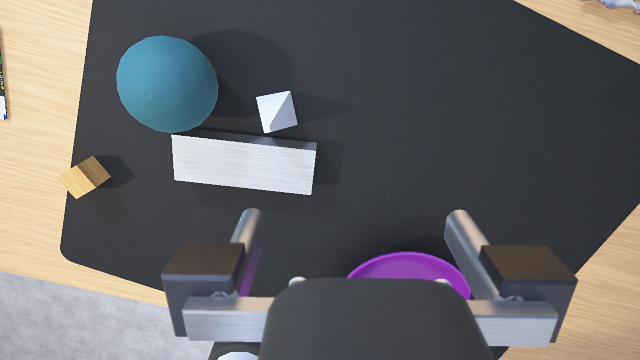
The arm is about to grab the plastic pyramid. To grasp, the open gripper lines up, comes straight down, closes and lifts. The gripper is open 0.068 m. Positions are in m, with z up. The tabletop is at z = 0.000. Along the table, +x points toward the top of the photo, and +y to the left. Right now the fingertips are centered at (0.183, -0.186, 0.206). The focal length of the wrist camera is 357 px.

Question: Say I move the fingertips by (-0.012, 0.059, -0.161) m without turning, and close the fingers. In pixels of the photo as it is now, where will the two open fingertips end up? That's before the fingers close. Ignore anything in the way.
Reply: (226, 132) and (310, 132)

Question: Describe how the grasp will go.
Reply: It's held firmly, and lifts cleanly.

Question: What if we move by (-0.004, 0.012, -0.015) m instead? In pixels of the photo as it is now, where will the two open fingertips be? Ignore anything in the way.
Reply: (243, 213) and (403, 214)

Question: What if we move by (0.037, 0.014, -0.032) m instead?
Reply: (239, 108) and (400, 108)
